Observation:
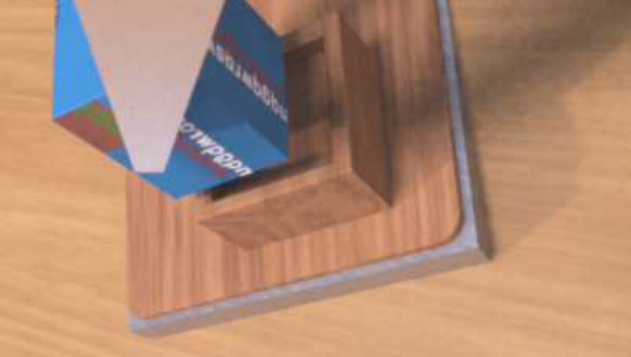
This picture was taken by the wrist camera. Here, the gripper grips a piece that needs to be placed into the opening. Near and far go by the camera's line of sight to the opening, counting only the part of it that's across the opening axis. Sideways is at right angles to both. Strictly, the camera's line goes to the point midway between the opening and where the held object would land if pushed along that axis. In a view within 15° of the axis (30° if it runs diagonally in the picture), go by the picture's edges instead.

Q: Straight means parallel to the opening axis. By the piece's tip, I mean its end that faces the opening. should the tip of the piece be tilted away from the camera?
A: yes
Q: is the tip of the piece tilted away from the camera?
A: no
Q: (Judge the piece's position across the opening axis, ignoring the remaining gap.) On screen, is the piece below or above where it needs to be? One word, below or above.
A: below
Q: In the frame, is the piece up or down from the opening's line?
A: It's down from the line in the frame.
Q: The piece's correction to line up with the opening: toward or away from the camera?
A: Toward
